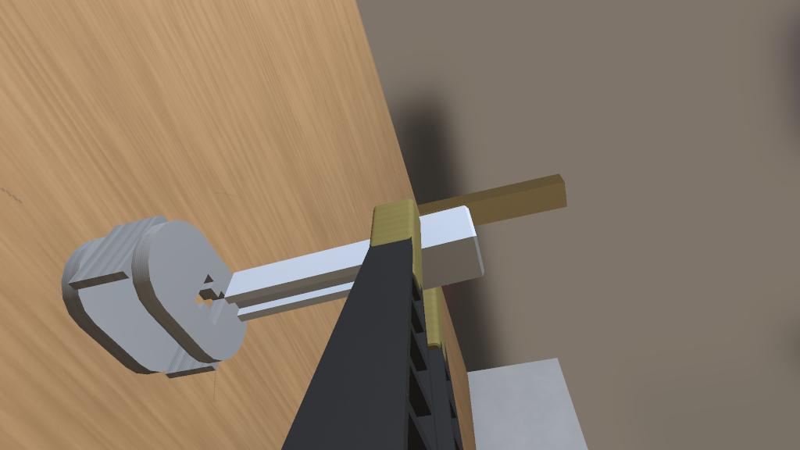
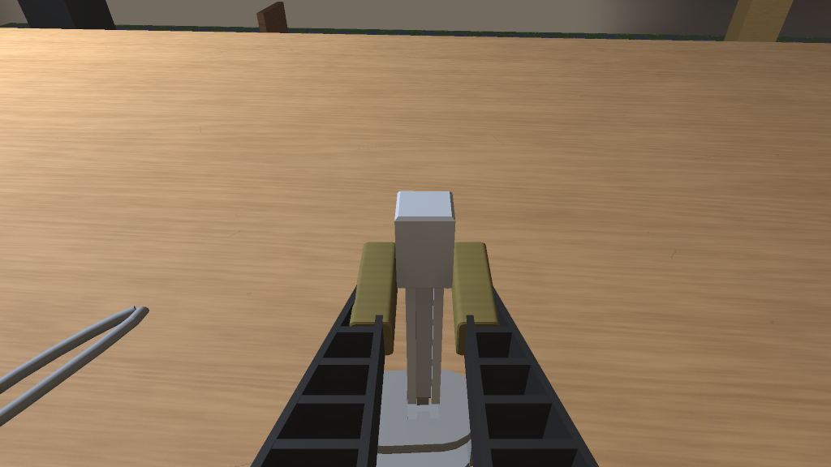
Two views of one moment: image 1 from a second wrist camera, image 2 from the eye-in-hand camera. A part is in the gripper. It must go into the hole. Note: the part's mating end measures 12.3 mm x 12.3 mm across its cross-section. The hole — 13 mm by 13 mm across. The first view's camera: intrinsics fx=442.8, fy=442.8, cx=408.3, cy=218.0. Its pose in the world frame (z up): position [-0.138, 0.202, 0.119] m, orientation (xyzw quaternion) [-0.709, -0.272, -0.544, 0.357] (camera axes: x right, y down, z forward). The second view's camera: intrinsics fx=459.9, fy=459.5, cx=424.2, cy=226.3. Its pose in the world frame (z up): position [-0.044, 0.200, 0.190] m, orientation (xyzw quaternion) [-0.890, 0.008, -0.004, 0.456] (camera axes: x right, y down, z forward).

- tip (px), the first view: [237, 297]
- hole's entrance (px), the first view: [211, 299]
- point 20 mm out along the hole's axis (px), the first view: [263, 289]
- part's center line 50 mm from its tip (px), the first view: [374, 264]
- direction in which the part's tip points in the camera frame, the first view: [-0.97, 0.24, 0.10]
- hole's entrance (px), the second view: [423, 404]
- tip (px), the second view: [423, 390]
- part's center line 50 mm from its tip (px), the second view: [424, 294]
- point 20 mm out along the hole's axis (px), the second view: [423, 373]
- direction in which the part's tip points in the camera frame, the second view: [-0.01, 0.84, 0.54]
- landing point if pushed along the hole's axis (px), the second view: [423, 406]
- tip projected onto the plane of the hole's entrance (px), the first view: [210, 302]
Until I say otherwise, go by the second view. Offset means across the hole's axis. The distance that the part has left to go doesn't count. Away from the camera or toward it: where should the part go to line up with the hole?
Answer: Away from it
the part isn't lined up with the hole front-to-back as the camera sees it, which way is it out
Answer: forward, toward the camera
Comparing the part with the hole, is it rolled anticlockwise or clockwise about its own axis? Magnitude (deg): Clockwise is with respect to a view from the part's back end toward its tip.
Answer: clockwise, 2.4 deg
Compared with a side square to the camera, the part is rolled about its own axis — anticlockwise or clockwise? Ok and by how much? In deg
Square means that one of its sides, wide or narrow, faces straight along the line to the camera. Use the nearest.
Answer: anticlockwise, 0.2 deg
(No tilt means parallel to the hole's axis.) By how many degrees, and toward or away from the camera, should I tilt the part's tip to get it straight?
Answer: 3.3 degrees, away from the camera.
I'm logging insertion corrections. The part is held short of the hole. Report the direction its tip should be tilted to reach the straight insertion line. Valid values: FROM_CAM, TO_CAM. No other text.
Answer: FROM_CAM
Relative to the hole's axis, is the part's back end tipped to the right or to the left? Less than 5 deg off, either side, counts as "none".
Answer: none
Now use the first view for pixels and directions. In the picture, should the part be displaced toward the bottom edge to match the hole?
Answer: No
